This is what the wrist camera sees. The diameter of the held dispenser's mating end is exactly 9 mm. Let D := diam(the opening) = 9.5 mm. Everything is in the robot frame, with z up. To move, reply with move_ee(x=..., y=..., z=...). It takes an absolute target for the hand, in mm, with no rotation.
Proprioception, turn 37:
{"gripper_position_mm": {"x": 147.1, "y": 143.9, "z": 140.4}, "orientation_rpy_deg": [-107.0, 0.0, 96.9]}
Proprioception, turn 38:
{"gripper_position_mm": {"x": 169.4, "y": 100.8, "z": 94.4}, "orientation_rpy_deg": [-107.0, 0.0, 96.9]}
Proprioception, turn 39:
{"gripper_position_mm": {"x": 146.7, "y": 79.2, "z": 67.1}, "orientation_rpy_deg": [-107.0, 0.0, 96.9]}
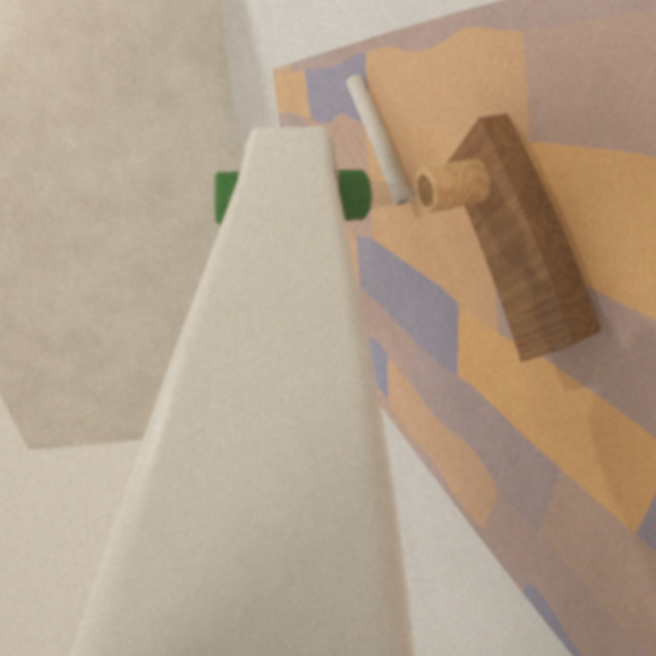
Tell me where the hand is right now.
{"x": 146.7, "y": 79.2, "z": 67.1}
